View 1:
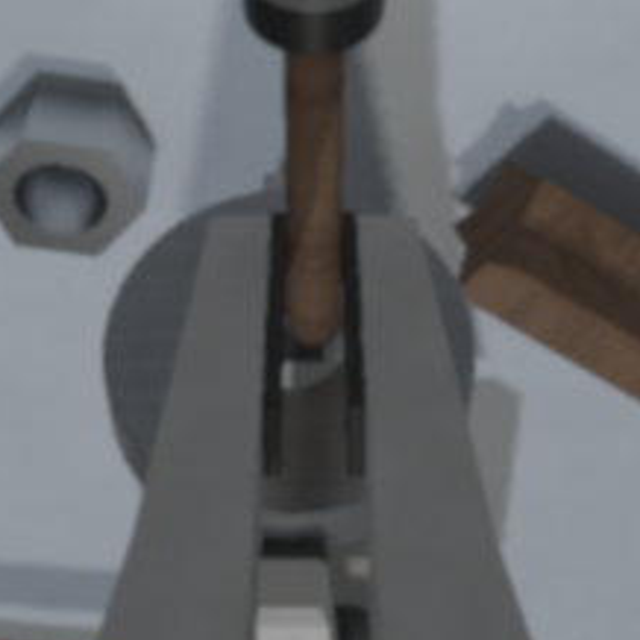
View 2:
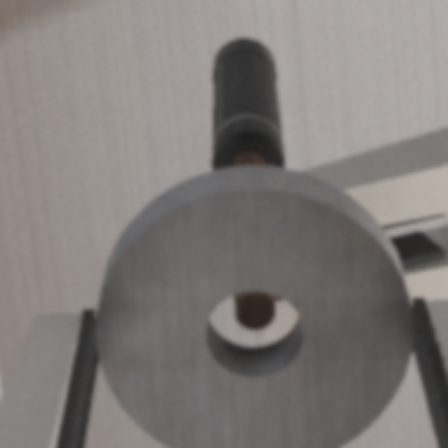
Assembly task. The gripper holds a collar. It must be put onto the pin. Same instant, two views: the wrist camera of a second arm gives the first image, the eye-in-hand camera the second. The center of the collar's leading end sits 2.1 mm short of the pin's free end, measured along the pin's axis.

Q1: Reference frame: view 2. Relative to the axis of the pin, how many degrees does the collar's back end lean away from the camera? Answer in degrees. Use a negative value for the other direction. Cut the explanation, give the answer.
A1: +0.1
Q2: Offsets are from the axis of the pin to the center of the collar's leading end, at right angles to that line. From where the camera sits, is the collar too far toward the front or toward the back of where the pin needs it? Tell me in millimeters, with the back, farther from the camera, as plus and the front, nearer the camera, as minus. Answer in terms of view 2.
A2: -2.9 mm
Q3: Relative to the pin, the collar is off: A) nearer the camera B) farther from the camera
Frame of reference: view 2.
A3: A
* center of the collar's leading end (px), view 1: [289, 336]
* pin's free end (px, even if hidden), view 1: [313, 327]
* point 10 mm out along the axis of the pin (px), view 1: [313, 376]
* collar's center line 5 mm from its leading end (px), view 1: [289, 361]
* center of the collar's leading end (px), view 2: [253, 305]
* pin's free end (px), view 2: [255, 314]
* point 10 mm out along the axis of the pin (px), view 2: [256, 353]
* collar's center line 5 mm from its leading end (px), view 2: [254, 323]
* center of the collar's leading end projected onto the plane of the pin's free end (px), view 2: [253, 297]
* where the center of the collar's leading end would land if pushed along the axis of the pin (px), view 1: [289, 326]
